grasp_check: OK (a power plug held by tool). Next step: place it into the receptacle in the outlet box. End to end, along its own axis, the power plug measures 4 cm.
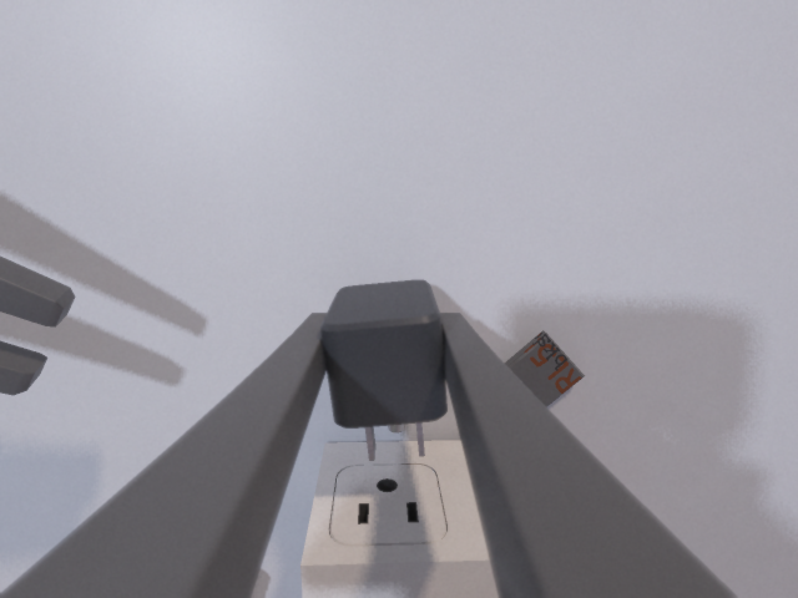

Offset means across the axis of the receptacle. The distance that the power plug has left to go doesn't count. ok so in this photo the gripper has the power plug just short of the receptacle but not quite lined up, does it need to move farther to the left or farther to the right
farther to the left

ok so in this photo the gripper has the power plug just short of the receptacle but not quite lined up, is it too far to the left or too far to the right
too far to the right

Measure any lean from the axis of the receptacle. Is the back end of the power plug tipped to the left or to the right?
left

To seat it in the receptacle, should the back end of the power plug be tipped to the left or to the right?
right

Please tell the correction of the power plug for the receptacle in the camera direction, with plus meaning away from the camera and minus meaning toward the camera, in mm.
-4 mm

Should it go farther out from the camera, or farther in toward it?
Farther in toward the camera, 4 mm.
